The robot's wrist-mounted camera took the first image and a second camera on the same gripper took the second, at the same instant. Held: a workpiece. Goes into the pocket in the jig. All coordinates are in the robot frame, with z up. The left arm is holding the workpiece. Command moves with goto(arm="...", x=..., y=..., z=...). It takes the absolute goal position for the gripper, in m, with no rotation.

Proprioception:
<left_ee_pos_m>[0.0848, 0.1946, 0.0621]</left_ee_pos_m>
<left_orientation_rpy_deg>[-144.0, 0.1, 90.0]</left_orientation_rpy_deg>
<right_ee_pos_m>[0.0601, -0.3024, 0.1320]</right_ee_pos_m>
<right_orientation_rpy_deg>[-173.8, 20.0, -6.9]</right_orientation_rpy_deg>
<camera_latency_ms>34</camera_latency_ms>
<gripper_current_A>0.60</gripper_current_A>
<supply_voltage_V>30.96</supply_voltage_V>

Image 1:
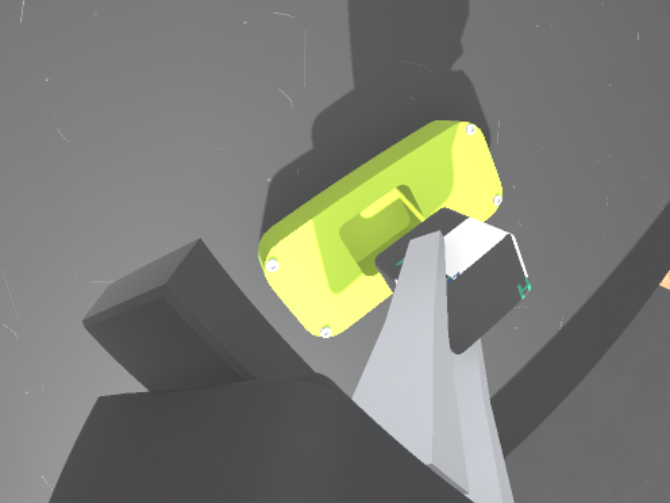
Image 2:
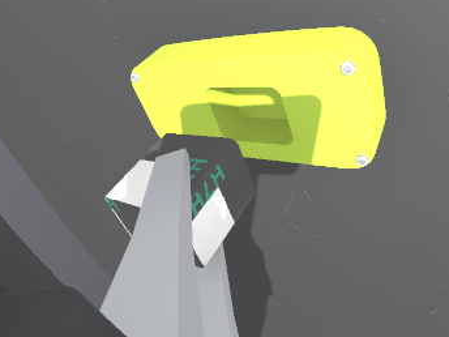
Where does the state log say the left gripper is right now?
[0.0848, 0.1946, 0.0621]
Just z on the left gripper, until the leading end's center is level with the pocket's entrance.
goto(arm="left", x=0.0848, y=0.1946, z=0.0325)
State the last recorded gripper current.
0.60 A
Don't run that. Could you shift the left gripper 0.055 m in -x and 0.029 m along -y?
goto(arm="left", x=0.0298, y=0.1656, z=0.0621)
